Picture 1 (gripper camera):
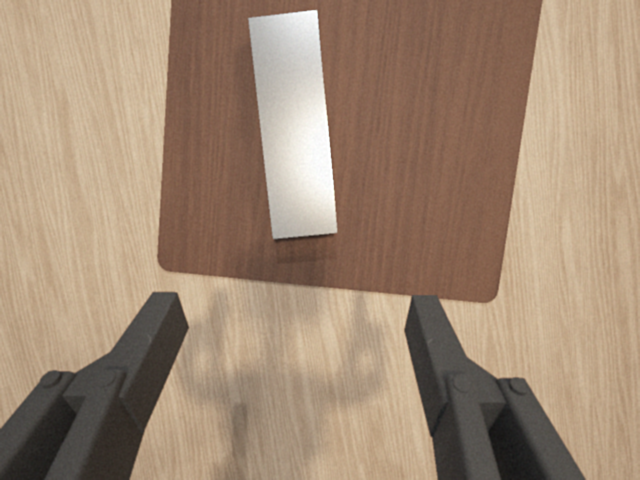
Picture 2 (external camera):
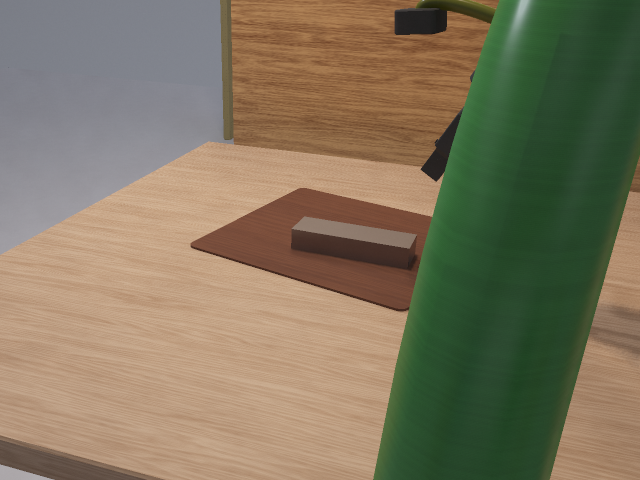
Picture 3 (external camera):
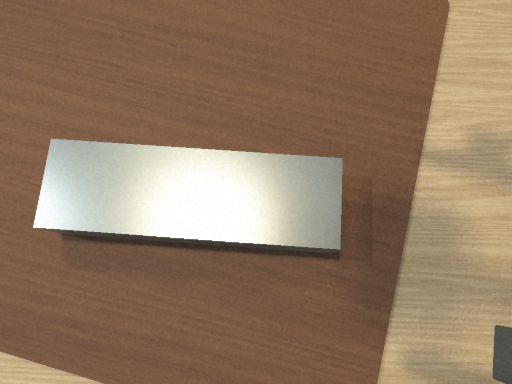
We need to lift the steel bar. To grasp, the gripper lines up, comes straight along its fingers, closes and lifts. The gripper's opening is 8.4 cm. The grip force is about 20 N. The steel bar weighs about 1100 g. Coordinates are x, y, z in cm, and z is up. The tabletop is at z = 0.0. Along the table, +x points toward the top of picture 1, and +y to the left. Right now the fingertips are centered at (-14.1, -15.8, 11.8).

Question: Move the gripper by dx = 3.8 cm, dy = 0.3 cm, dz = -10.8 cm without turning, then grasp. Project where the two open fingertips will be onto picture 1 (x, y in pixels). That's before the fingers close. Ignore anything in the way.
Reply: (242, 209) and (364, 210)

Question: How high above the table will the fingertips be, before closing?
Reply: 1.0 cm

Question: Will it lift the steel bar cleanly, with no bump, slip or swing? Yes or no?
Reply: No

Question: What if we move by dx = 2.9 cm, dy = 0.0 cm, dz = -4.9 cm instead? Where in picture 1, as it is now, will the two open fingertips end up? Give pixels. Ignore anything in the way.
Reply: (221, 226) and (384, 228)

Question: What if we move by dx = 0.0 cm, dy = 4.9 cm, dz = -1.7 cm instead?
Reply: (84, 298) and (281, 301)

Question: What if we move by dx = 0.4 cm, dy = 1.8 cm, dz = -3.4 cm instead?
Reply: (175, 280) and (351, 282)
